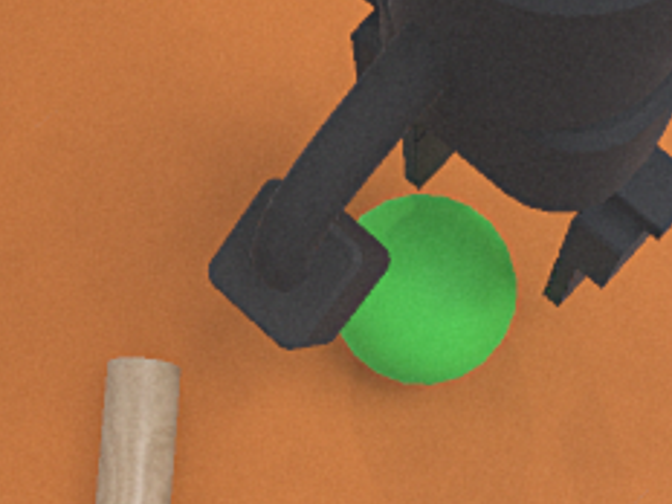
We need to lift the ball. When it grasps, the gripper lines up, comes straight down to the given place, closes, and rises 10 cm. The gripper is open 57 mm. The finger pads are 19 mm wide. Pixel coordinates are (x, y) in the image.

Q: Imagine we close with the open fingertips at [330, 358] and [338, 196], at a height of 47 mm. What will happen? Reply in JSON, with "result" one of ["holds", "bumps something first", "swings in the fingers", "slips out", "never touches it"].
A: {"result": "slips out"}
